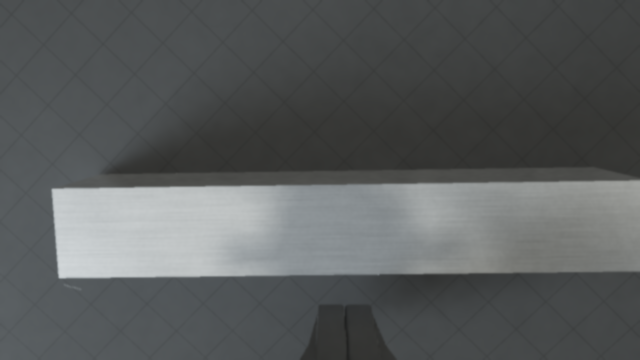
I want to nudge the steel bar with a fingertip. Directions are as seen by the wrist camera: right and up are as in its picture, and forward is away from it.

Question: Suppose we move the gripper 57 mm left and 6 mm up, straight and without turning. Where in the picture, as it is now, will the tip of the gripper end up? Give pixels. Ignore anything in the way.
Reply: (139, 304)

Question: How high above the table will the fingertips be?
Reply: 11 mm

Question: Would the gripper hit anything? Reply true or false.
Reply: false

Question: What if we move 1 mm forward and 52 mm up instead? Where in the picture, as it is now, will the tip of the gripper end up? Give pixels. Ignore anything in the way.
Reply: (344, 136)
